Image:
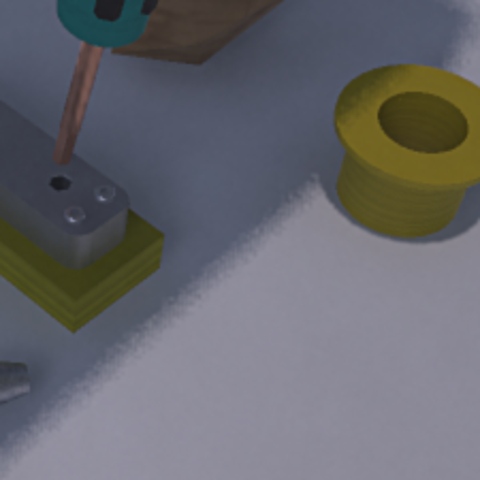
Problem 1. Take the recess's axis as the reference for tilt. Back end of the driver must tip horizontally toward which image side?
Left

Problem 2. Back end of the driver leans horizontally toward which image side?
Right

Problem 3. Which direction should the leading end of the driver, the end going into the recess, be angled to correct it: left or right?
right

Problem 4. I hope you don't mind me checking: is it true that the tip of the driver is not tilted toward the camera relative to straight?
Yes

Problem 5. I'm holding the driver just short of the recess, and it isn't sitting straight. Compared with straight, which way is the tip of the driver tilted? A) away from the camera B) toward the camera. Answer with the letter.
A
